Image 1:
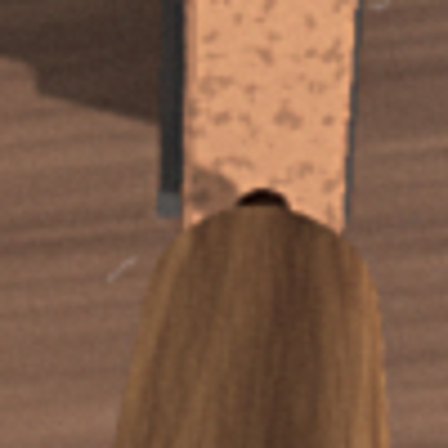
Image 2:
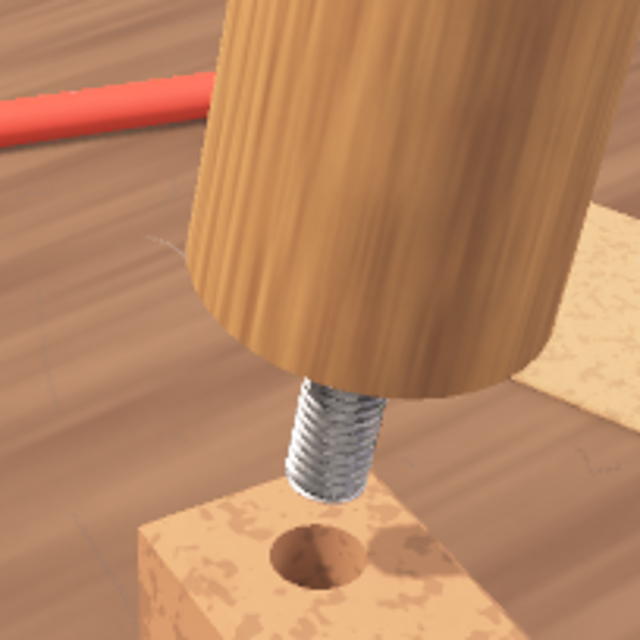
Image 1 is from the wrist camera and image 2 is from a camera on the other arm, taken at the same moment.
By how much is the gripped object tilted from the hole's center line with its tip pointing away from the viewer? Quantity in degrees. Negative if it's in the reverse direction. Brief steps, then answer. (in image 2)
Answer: If it were straight, the gripped object would be seen about 51° from end-on
It's seen about 47° from end-on
Its tail end leans 51 - 47 = 4° toward the viewer, so its tip points away from the viewer
Answer: 4
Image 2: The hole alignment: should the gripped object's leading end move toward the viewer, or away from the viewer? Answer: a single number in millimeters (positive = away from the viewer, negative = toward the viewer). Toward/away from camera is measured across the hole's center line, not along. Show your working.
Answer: Image 2: tip at (325, 477), hole at (318, 556)
Image 1: tip at (265, 244), hole at (262, 214)
Let g be the gap along the axis, d the offset away from image 2's camera, and s the offset to the right in image 2
s ≈ 0.3 mm
In image 2 it looks 5.5 mm out along the axis: 0.76 g + 0.65 d = 5.5
In image 1 it looks 0.1 mm across the axis (right is positive): -0.62 d - 0.78 s = 0.1
Solving: g = 7.7 mm, d = -0.5 mm
Answer: 0.5
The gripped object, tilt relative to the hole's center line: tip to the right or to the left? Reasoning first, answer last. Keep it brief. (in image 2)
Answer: Tip at (325, 477)
30 mm back along its center line: (403, 132)
If it were straight, that would be at (338, 107)
The difference has a component of 65.8 px to the right
At about 15.79 px/mm, that's 65.8 / 15.79 = 4.2 mm
Its tail end leans asin(4.2 / 30) = 8° that way, so its tip points to the left
Answer: Left
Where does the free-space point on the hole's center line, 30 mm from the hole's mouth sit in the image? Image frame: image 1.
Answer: (275, 364)
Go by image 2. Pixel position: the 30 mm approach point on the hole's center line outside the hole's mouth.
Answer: (330, 204)
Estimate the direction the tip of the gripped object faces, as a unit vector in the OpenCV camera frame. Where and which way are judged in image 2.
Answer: [-0.13, 0.82, 0.56]
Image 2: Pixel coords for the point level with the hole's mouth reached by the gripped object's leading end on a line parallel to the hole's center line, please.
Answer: (322, 560)
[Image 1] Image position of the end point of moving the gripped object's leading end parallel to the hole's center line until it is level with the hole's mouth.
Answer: (262, 210)
